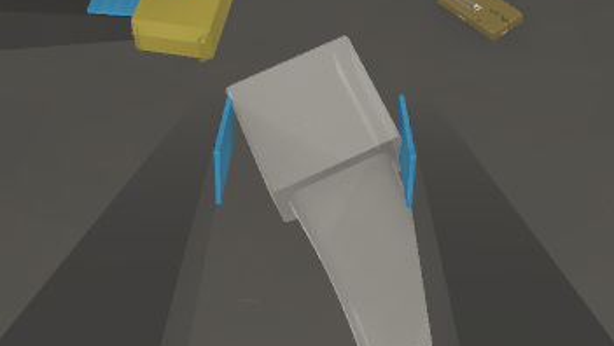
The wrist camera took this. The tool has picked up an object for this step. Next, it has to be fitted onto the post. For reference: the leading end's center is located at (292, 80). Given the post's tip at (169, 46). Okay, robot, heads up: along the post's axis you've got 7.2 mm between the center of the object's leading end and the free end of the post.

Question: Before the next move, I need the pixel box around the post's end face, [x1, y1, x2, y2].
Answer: [131, 29, 206, 63]

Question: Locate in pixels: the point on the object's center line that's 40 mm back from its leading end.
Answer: (391, 284)

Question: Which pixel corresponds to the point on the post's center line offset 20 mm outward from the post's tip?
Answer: (137, 129)

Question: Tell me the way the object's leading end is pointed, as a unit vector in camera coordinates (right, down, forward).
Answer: [-0.39, -0.76, 0.51]

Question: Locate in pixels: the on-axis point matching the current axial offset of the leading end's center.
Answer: (158, 74)

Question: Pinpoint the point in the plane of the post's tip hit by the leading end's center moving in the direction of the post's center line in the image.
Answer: (299, 50)

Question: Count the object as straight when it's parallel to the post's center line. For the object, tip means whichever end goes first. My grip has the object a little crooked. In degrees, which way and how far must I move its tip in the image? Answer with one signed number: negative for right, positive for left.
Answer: -34°

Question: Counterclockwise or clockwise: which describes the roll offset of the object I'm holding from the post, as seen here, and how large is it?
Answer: Counterclockwise, 10°.

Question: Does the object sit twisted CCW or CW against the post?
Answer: It sits twisted 10° CCW.

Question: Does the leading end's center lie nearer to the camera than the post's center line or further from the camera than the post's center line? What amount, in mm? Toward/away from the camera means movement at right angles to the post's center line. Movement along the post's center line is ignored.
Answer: Nearer, 9.8 mm

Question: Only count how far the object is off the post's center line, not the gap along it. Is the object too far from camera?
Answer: No

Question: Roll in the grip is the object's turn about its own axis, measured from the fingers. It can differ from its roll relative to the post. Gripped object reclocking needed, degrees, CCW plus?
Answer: -9°

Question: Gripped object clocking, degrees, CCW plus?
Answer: +9°

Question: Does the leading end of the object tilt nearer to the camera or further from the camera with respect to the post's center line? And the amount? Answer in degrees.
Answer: Nearer, 1°

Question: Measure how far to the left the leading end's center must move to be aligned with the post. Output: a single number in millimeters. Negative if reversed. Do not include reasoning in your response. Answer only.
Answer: 23.0

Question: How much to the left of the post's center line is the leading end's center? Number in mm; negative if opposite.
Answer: -23.0
